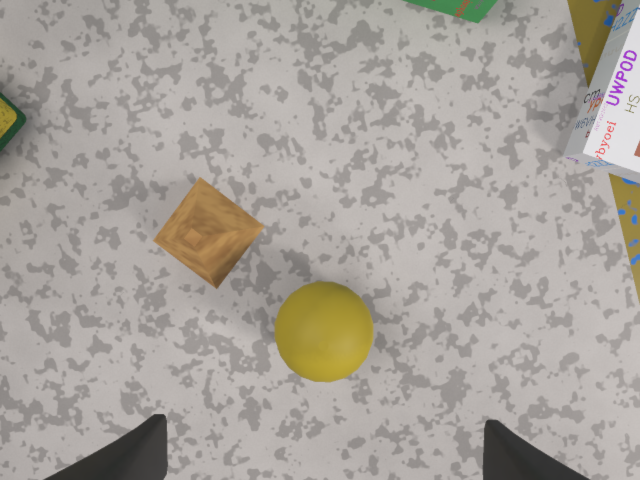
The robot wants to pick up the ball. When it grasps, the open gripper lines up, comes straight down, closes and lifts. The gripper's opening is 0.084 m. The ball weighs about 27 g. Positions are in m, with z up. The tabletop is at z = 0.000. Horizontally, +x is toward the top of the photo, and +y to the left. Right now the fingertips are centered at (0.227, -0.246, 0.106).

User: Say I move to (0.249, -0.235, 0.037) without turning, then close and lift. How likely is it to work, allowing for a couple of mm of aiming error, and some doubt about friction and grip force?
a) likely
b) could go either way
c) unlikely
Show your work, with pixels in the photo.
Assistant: Open fingertips: (197, 305) and (402, 307)
Their height above the table: 0.037 m
Way in: clear.
The fingers overlap it by 0.006 m from their tips.
They meet a corner or a slope.
That's too steep for friction to hold.
Answer: c

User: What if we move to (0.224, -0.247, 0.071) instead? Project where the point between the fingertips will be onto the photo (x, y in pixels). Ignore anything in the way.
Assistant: (330, 401)

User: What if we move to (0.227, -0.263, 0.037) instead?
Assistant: (366, 359)

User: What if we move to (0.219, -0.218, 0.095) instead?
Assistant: (229, 450)
